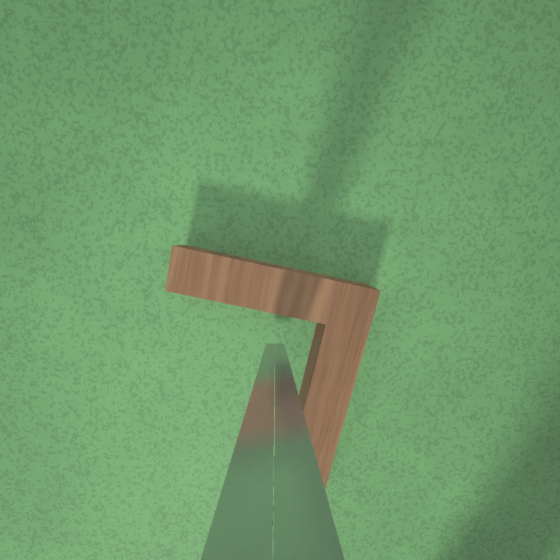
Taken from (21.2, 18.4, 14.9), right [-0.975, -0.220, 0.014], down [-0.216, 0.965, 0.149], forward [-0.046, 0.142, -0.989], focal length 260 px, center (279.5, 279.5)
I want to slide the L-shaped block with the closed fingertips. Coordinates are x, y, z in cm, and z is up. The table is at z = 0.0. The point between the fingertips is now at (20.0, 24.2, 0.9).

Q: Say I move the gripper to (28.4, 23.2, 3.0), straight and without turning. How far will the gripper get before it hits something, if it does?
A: All the way

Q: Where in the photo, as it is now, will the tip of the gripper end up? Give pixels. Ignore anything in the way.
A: (104, 306)

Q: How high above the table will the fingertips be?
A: 3.0 cm

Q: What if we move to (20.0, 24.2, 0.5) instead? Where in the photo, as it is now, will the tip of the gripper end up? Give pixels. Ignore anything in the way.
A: (275, 343)
